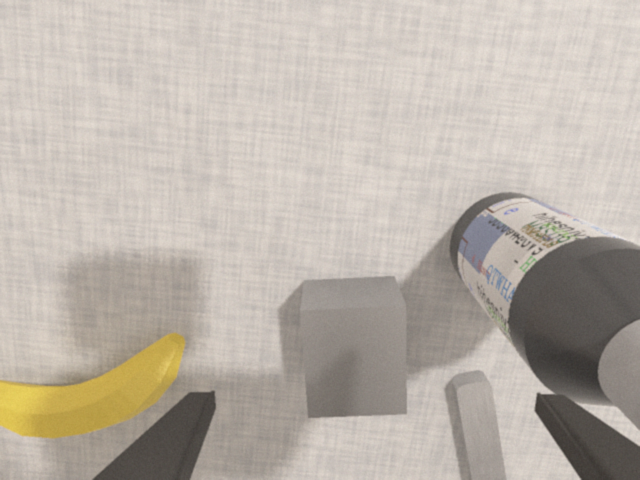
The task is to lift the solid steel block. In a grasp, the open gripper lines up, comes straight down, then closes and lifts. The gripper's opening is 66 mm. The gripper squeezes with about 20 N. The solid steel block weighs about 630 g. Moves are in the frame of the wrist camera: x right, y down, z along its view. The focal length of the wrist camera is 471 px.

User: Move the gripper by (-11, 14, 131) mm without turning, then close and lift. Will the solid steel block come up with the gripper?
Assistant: No

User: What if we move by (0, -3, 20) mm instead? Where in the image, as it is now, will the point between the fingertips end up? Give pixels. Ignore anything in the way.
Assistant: (365, 363)

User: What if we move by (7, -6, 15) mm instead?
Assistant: (396, 352)

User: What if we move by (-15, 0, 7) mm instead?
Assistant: (304, 388)

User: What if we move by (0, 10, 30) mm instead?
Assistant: (361, 400)
